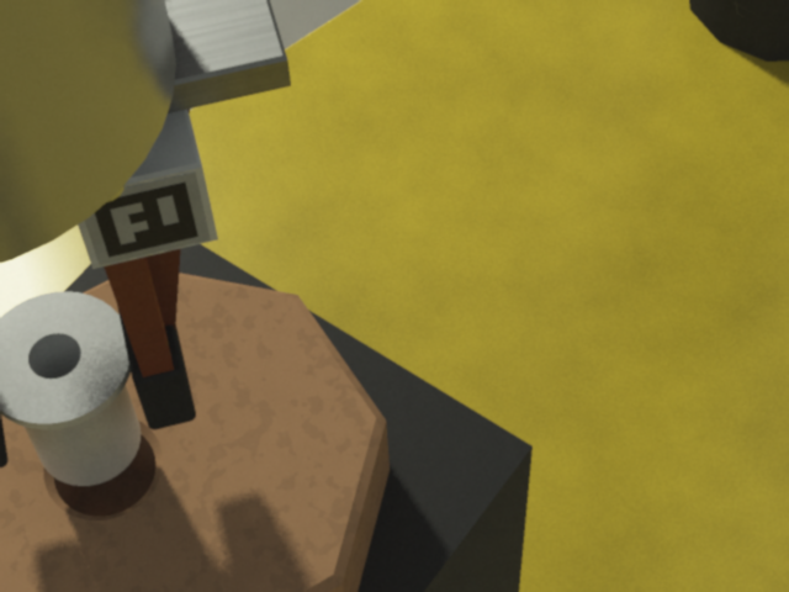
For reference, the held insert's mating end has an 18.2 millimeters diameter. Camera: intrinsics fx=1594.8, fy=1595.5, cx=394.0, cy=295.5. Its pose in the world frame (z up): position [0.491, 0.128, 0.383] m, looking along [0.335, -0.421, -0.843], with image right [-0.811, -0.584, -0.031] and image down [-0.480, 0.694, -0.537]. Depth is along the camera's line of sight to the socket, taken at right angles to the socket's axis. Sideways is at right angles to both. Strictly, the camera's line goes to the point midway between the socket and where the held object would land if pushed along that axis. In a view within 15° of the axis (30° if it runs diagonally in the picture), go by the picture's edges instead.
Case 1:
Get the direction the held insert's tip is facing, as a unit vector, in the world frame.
[0.00, 0.00, -1.00]

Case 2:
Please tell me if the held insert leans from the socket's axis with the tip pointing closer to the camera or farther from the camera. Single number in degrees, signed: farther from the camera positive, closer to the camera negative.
0

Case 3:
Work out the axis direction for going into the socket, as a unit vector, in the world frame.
[0.00, 0.00, -1.00]

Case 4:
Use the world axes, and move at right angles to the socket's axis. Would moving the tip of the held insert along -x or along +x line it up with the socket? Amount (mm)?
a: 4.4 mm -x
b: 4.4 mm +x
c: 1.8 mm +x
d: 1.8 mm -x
d

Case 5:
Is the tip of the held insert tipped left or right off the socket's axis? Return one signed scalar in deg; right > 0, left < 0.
0

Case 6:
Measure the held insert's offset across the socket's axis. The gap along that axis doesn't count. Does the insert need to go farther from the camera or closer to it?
Closer to the camera, by 1.8 mm.

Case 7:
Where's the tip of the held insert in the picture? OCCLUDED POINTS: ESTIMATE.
(89, 438)

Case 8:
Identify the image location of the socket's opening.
(103, 465)

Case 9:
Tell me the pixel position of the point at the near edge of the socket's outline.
(120, 507)

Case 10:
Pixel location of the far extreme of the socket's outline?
(86, 424)

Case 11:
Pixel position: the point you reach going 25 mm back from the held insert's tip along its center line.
(59, 367)

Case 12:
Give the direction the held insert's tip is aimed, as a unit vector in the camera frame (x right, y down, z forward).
[0.03, 0.54, 0.84]

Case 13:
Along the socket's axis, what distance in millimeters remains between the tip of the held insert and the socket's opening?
7.6 mm

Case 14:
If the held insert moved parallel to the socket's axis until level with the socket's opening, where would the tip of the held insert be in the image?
(97, 458)

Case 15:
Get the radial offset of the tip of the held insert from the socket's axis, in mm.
1.9 mm
